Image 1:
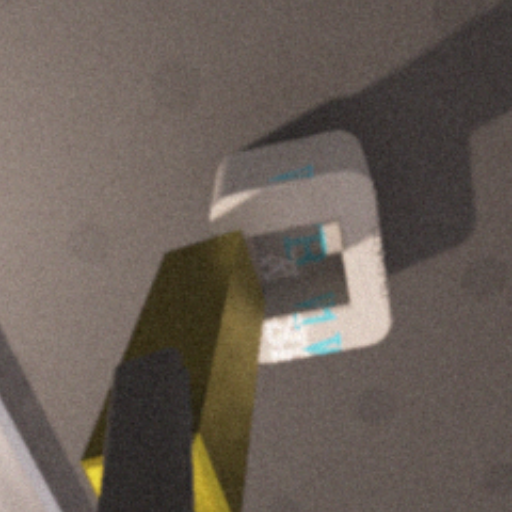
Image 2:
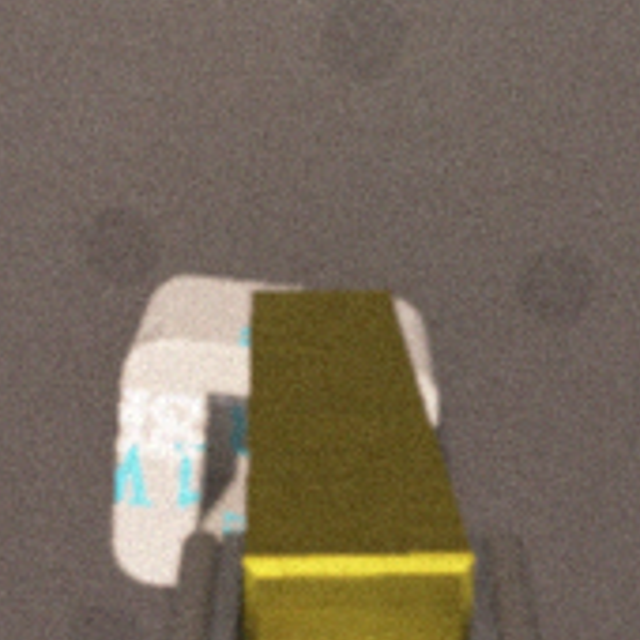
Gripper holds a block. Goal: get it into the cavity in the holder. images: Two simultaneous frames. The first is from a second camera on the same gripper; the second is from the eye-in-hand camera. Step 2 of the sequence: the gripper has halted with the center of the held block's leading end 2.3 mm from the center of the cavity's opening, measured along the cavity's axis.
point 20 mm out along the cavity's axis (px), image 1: (301, 310)
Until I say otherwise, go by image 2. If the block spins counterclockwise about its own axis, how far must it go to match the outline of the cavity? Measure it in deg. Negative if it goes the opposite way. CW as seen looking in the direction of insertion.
-6
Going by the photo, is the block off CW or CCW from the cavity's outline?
It's off 6° CCW.
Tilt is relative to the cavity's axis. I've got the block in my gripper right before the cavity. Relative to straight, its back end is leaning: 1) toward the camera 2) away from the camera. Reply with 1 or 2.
1
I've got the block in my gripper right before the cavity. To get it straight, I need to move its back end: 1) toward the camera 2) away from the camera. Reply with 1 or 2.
2
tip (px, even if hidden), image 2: (320, 355)
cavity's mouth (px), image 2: (276, 474)
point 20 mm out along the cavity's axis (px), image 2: (270, 533)
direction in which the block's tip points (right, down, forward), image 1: [0.13, -0.51, 0.85]
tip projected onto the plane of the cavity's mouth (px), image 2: (320, 350)
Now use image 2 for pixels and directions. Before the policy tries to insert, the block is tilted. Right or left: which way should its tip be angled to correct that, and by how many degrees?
Right, 2 degrees
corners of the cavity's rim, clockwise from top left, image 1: (244, 239), (338, 220), (351, 305), (262, 321)
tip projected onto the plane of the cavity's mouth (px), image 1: (216, 271)
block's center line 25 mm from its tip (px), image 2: (327, 414)
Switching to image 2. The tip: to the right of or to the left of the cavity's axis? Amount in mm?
4.8 mm right
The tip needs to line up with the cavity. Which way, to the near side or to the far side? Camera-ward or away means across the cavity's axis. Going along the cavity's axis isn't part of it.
far side
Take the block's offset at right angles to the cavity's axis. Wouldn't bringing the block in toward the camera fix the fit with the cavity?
No
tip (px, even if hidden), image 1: (215, 275)
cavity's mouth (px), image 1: (298, 272)
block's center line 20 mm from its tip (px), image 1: (207, 310)
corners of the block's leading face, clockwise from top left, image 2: (257, 296), (382, 294), (381, 413), (260, 415)
